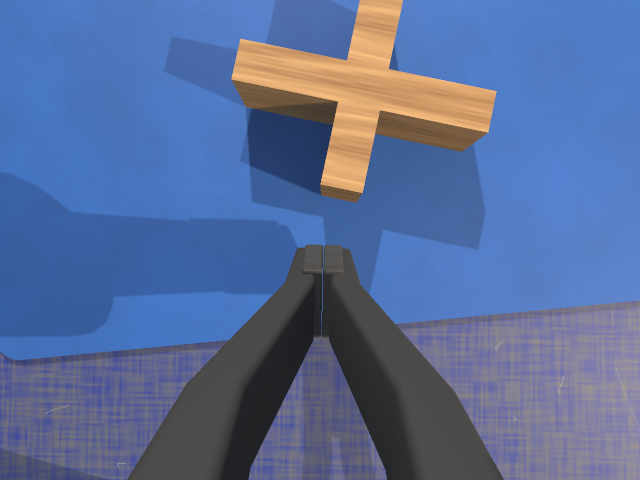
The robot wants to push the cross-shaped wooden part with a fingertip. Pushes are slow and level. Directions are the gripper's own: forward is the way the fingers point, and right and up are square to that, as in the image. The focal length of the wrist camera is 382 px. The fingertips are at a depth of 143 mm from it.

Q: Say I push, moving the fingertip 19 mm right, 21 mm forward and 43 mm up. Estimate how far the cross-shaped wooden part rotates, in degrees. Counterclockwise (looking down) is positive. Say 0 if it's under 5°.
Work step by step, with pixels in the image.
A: The push goes from (322, 276) to (376, 149).
In the image, it goes mostly up.
The center of mass is at (359, 99).
The push's line passes right of the center of mass.
Pushing up, right of the center of mass, turns it counterclockwise.
Answer: 16
